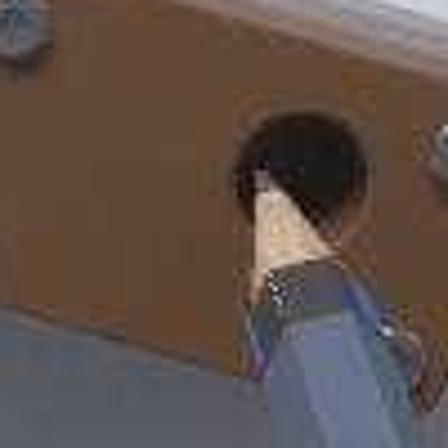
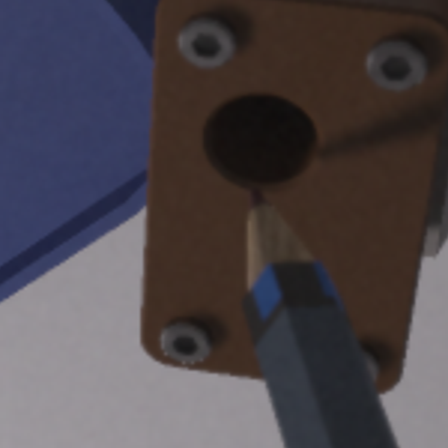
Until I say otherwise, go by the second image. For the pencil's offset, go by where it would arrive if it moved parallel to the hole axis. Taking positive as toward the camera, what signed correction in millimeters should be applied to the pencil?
+3.9 mm
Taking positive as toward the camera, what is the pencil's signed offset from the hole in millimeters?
-3.9 mm
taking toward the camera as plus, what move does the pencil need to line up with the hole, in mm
+3.9 mm
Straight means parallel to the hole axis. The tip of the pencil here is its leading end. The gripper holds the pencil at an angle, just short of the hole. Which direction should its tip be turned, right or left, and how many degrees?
Right, 15 degrees
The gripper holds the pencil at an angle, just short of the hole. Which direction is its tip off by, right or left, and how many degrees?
Left, 15 degrees
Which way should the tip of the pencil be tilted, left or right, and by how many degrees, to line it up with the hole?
Right, 15 degrees
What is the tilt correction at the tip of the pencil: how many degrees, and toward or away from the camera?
12° toward the camera
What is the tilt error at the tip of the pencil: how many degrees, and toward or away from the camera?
12° away from the camera
